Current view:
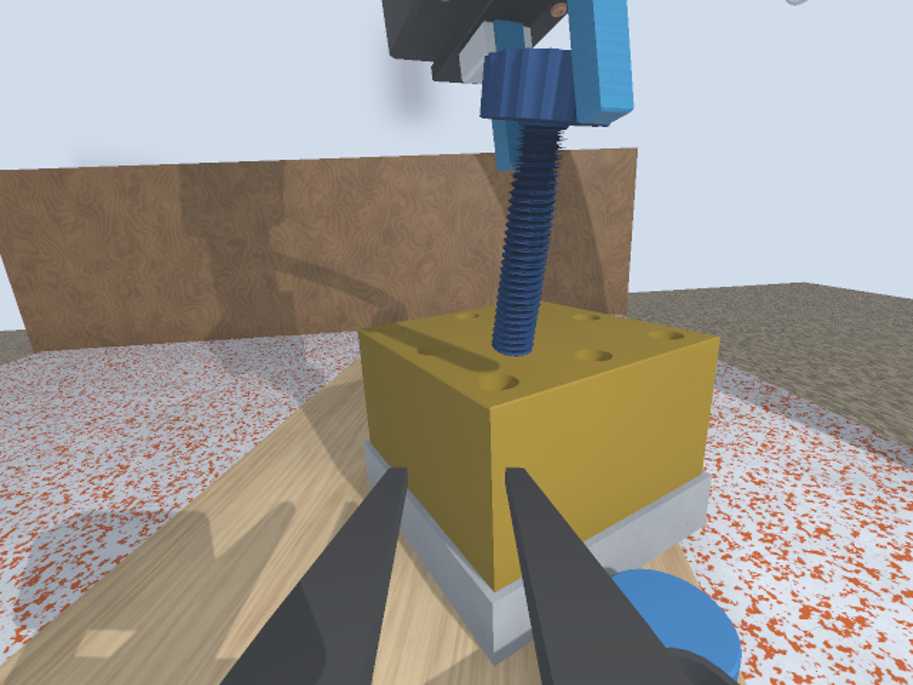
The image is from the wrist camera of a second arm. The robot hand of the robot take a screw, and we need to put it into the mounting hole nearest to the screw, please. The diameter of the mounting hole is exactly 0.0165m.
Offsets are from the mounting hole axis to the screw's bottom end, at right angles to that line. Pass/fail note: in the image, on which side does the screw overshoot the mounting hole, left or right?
Right
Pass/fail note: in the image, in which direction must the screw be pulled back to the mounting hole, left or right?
Left
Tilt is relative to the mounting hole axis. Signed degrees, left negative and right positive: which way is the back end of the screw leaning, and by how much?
+7°
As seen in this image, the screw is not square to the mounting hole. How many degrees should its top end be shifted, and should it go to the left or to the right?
7 degrees, to the left
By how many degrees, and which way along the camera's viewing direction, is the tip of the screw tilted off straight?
9° away from the camera
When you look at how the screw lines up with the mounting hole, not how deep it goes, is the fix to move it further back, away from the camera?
No
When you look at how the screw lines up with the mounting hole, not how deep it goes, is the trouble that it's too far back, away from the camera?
Yes
